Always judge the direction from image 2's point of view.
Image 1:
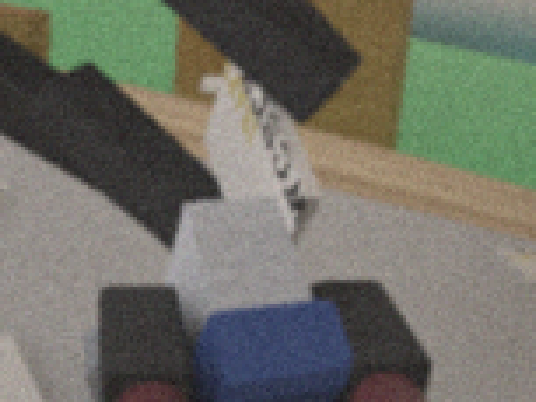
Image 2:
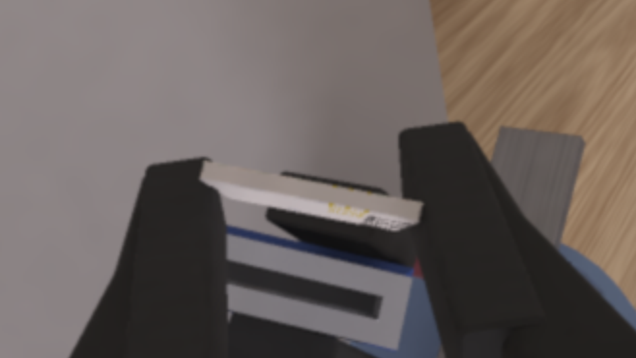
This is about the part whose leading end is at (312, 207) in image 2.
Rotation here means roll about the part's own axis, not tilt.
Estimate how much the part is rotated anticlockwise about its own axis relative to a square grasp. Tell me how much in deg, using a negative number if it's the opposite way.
-19
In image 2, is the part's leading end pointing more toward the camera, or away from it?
away
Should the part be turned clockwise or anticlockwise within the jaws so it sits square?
anticlockwise
